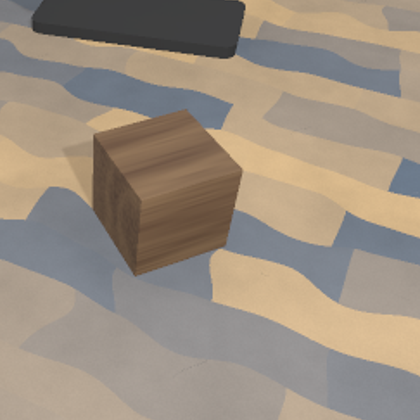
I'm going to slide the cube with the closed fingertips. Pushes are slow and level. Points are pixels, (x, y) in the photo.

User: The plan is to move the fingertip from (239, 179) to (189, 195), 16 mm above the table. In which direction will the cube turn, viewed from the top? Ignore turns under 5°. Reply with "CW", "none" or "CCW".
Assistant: none
